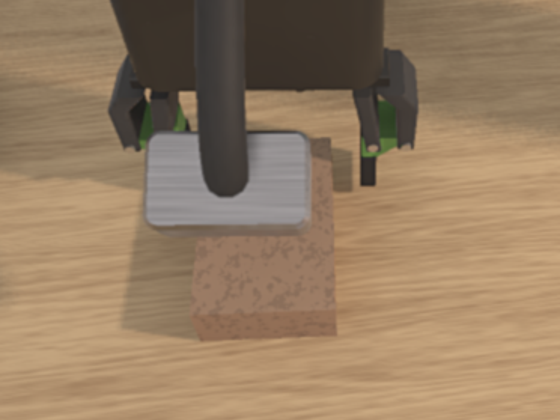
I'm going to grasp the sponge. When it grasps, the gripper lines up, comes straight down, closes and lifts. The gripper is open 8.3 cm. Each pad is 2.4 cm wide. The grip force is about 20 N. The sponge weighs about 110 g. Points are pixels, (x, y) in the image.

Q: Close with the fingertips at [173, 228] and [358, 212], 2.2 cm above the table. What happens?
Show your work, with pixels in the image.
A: Way in: clear.
The fingers overlap it by 0.3 cm from their tips.
Width at the pads: 6.0 cm
Once gripped, the pads press on it head-on.
Weight: about 110 g
Center of mass: [268, 234], 0.1 cm horizontally from the middle of where it's gripped
The pads can hold that.
Answer: It's held firmly, and lifts cleanly.
